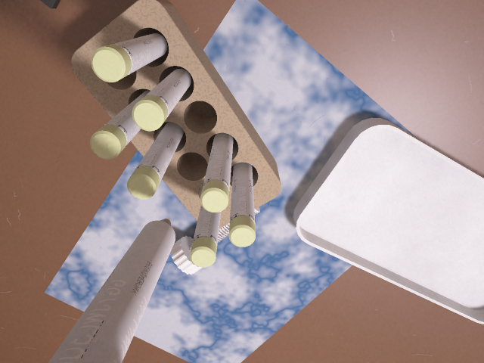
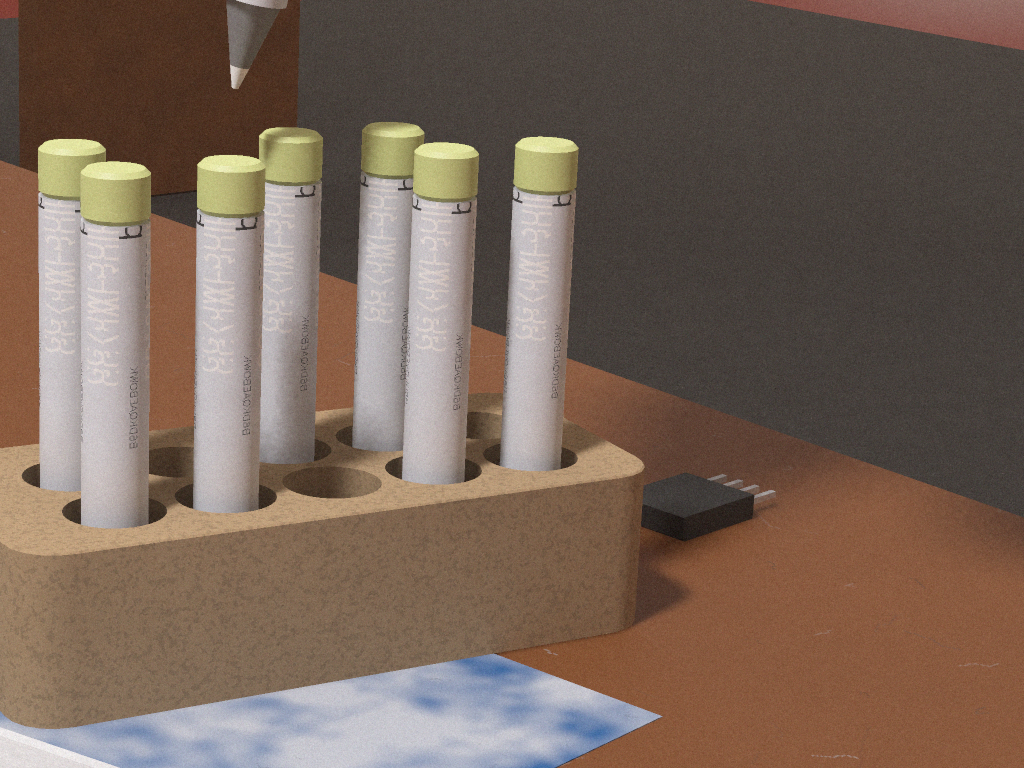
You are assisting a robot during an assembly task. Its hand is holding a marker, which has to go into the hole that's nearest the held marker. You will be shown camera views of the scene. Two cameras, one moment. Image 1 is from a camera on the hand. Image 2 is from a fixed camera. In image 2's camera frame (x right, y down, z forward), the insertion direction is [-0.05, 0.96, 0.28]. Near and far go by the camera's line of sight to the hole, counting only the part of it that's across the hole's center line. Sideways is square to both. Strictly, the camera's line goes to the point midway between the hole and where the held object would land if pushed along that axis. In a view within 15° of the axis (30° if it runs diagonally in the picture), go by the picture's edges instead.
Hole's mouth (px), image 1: [192, 166]
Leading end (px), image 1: [168, 219]
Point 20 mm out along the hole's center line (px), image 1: [187, 180]
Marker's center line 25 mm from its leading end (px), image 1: [153, 244]
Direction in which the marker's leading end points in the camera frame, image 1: [0.01, -0.27, 0.96]
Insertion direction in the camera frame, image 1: [0.01, -0.45, 0.89]
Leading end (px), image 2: [235, 88]
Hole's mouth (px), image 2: [180, 461]
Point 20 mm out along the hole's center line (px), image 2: [181, 367]
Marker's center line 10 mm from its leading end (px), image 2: [245, 38]
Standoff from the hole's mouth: 77.5 mm
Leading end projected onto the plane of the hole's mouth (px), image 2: [228, 465]
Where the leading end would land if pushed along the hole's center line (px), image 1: [192, 152]
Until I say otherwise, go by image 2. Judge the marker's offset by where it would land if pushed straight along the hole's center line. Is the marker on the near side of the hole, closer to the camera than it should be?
Yes
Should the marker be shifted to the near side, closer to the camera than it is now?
No
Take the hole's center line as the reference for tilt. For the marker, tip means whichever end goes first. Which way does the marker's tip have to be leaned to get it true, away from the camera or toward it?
Toward
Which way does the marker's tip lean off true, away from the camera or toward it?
Away
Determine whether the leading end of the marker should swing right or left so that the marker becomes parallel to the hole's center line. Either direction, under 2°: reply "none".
Right
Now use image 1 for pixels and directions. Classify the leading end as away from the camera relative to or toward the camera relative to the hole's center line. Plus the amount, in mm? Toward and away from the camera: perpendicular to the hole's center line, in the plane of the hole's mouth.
Toward, 9.5 mm
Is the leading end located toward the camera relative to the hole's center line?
Yes
